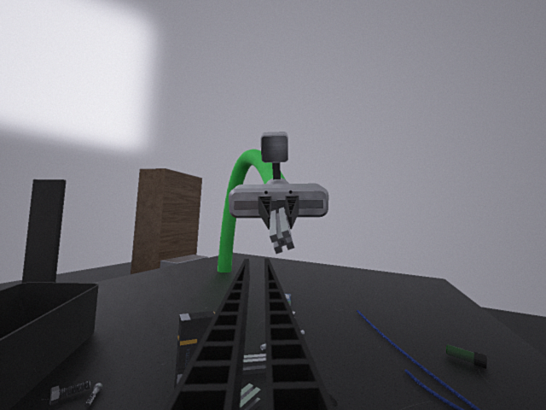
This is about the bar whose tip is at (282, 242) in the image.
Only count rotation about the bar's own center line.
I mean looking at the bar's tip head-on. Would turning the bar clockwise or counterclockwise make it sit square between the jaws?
clockwise

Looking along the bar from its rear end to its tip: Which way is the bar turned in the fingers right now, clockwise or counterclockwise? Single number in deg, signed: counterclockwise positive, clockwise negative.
-19

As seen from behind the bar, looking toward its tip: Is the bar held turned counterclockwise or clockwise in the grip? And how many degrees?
clockwise, 19°

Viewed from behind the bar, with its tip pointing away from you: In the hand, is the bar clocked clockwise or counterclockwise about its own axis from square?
clockwise
